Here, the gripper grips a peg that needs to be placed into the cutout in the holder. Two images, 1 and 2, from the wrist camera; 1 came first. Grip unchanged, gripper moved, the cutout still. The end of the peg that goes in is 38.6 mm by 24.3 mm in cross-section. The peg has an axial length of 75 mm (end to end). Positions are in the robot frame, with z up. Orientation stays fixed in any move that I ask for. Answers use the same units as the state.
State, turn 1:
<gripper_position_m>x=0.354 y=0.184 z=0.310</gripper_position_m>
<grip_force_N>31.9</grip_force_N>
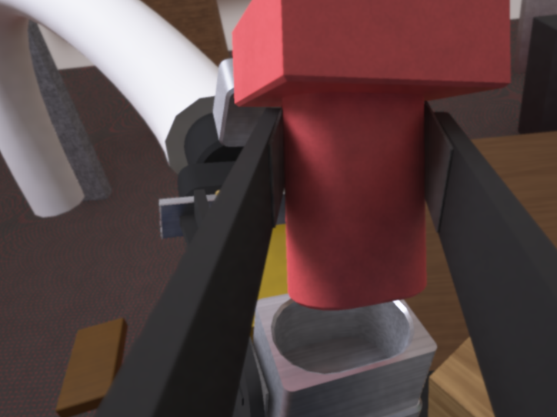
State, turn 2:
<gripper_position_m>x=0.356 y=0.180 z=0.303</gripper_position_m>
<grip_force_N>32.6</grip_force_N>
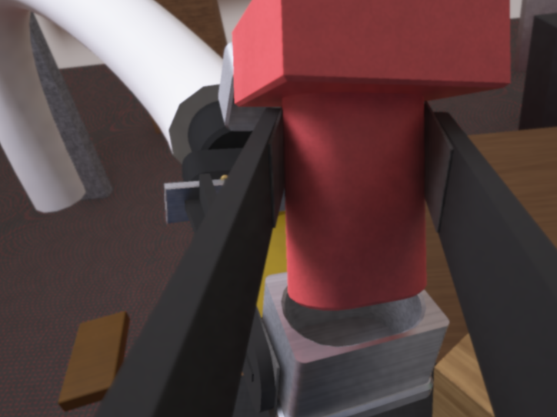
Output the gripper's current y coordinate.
0.180 m
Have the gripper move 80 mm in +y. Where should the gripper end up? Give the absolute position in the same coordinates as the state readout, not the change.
x=0.356 y=0.260 z=0.303
